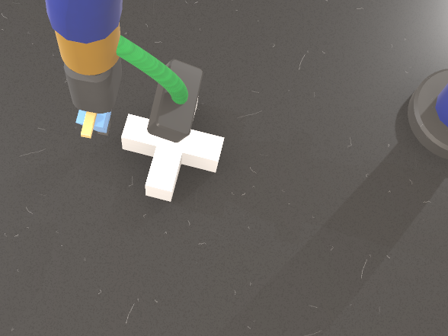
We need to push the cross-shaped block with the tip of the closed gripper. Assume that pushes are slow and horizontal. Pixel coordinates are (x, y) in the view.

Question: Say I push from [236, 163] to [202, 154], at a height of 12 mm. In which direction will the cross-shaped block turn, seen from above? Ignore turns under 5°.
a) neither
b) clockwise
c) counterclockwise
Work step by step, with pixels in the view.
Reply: In the view, it goes mostly left.
The center of mass is at [172, 143].
The push's line passes through the center of mass.
Pushing left, through the center of mass, slides it with almost no turn.
Answer: a
